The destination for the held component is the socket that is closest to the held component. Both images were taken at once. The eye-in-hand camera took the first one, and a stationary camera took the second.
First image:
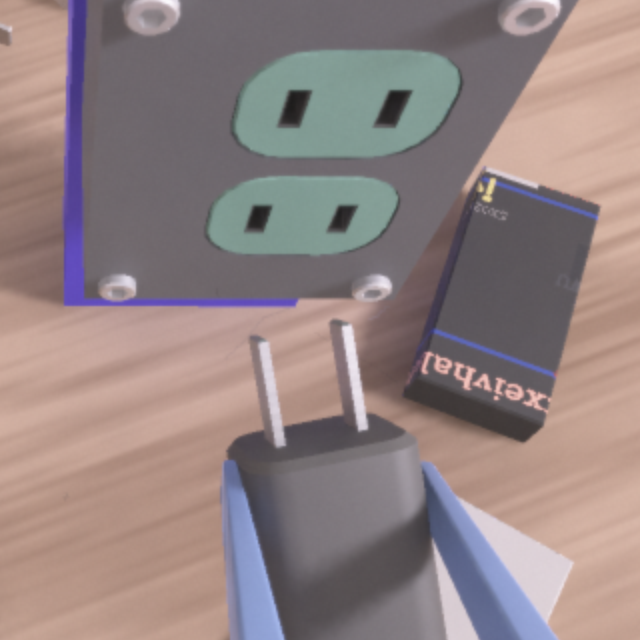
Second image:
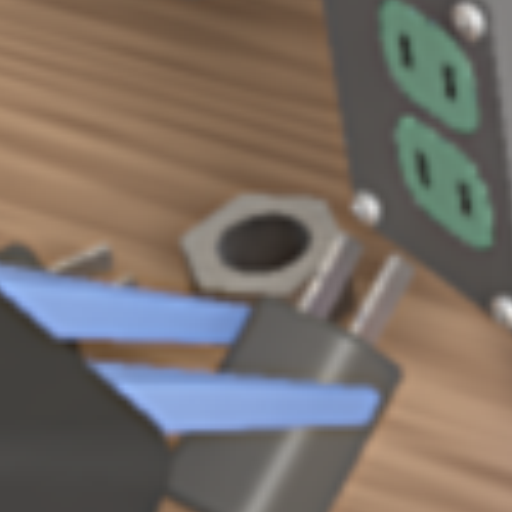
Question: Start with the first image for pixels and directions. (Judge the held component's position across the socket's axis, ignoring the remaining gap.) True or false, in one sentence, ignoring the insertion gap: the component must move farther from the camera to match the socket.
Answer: False, it must not move farther from the camera.
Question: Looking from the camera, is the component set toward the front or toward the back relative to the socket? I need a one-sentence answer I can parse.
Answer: It is set toward the back.
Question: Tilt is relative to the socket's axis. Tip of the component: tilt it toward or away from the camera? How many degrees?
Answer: Away, 35°
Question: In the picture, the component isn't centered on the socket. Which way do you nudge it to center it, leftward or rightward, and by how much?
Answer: Rightward, 2 mm
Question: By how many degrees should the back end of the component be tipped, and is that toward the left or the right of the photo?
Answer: 3°, toward the left.
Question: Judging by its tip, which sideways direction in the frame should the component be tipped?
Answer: Right
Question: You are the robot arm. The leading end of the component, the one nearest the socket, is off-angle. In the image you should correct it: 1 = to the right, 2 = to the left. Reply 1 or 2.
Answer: 1
